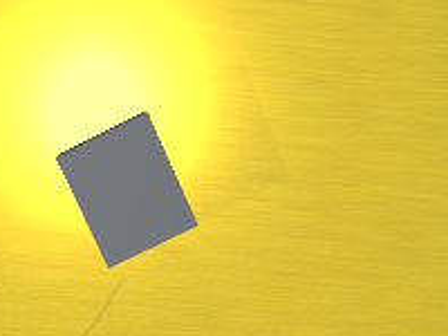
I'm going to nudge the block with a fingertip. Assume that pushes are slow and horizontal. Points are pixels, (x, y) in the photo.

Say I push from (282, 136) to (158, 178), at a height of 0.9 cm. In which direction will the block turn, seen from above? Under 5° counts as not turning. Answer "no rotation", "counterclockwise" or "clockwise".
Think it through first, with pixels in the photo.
In the photo, it goes mostly left.
The center of mass is at (126, 189).
The push's line passes through the center of mass.
Pushing left, through the center of mass, slides it with almost no turn.
Answer: no rotation
